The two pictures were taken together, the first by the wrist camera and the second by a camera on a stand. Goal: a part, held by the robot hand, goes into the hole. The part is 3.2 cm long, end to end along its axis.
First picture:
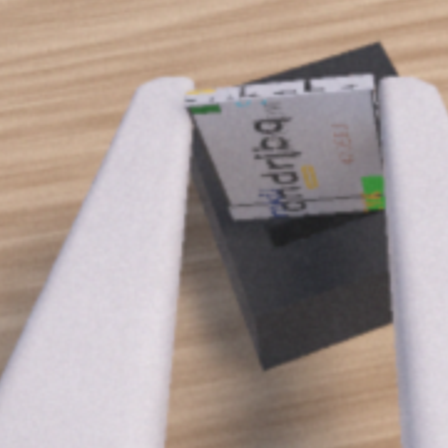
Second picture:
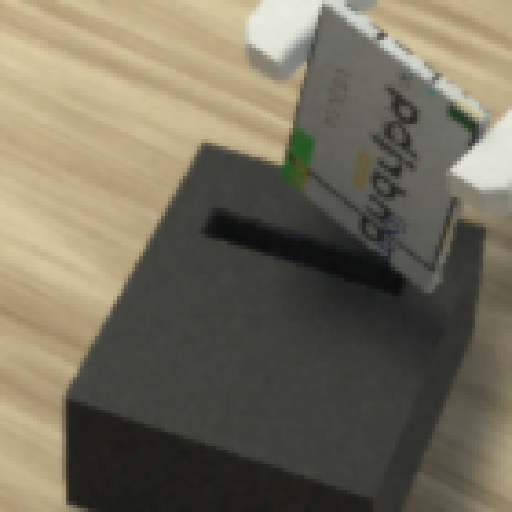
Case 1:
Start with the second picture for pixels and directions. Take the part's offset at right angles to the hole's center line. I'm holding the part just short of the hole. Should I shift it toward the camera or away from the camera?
I should shift it away from the camera.
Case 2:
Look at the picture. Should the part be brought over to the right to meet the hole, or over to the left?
left
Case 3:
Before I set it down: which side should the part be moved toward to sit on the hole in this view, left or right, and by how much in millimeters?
Left, 6.1 millimeters
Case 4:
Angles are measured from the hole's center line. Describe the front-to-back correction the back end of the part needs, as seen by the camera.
Leaning away from the camera
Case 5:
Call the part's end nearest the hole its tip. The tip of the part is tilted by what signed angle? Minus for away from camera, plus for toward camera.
-2°
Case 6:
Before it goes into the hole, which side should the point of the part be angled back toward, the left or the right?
It should be angled back toward the right.
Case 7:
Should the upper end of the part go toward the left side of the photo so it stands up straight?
Yes
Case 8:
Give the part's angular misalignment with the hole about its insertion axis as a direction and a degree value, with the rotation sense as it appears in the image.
clockwise 20 deg
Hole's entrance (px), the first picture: (347, 210)
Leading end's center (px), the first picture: (312, 208)
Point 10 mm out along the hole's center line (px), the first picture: (347, 175)
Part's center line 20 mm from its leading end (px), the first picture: (291, 139)
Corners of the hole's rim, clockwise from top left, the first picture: (266, 226), (416, 175), (426, 193), (274, 246)
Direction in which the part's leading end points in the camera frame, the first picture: [0.15, 0.57, 0.81]
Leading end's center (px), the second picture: (358, 230)
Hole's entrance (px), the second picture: (306, 251)
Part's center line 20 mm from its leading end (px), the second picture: (387, 123)
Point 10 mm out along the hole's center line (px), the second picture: (310, 197)
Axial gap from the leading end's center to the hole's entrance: 5.7 mm
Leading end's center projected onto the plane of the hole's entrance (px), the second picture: (355, 260)
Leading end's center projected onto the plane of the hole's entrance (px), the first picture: (313, 227)
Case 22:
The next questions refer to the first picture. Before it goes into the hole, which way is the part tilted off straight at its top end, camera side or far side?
Camera side
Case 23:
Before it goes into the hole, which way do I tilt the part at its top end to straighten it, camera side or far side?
Far side
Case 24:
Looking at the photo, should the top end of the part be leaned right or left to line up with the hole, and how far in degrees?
Right, 7°
